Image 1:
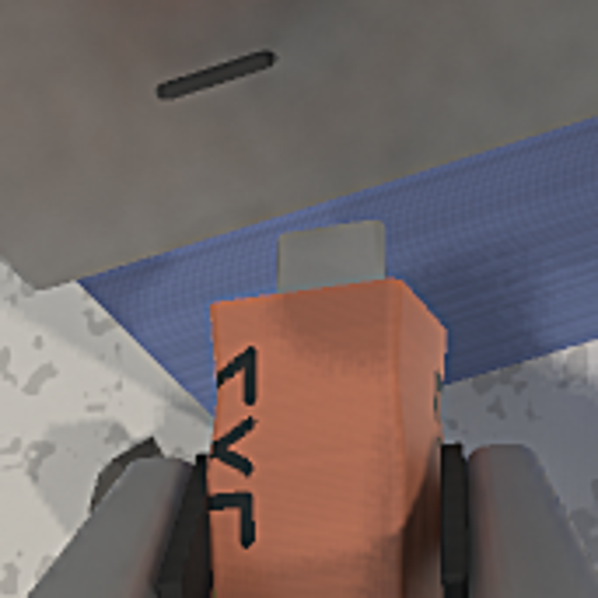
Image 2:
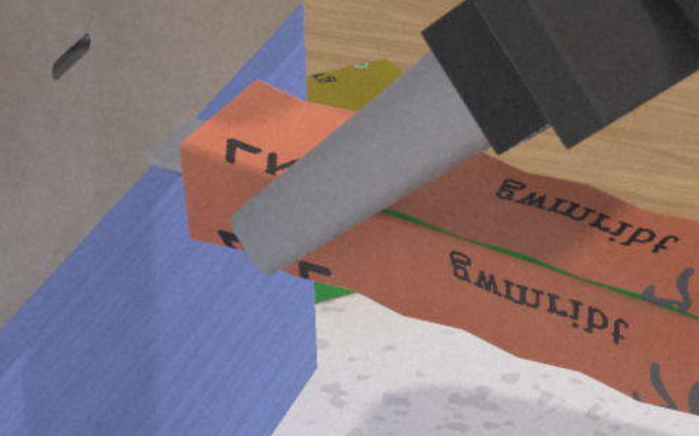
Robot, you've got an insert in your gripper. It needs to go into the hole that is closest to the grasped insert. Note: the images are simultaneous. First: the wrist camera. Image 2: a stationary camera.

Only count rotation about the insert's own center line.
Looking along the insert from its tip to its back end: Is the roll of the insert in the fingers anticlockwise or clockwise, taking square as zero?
Clockwise

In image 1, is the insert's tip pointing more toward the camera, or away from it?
Away

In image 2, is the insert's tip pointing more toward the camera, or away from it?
Away

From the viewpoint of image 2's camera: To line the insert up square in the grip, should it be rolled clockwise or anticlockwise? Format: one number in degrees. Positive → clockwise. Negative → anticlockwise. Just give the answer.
14.3
